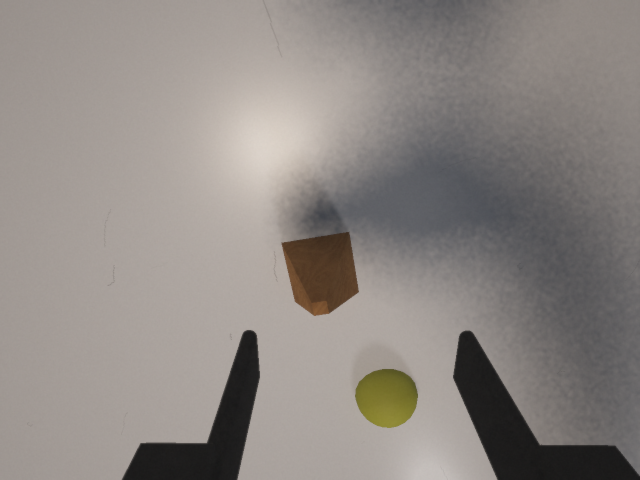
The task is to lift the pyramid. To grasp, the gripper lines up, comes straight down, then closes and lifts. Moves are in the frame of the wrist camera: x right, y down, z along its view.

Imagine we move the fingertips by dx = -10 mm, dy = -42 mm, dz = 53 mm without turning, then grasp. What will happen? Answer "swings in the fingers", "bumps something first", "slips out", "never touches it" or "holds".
never touches it

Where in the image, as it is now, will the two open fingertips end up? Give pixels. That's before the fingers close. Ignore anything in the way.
(255, 226) and (392, 226)

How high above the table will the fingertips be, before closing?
23 mm
